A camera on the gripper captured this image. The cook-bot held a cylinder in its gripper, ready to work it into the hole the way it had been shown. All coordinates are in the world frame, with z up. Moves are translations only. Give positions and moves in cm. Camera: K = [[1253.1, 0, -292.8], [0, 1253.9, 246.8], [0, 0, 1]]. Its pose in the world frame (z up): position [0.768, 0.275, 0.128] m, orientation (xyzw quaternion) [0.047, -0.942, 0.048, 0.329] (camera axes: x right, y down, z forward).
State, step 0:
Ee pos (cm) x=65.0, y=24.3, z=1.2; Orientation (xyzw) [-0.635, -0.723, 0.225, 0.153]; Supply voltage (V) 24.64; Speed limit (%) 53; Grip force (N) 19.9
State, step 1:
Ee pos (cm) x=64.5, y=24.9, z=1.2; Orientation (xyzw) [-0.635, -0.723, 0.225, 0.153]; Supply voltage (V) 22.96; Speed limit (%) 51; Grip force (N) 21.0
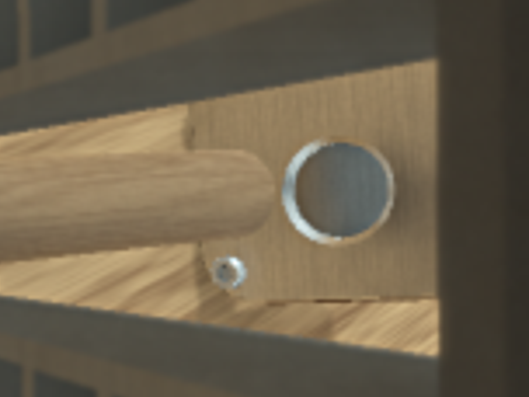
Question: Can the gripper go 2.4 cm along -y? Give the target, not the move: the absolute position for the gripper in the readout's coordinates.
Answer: x=64.5, y=22.5, z=1.2

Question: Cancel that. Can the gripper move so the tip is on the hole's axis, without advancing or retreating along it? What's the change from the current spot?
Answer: x=0.0, y=0.0, z=0.5

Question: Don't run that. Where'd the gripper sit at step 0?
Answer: x=65.0, y=24.3, z=1.2
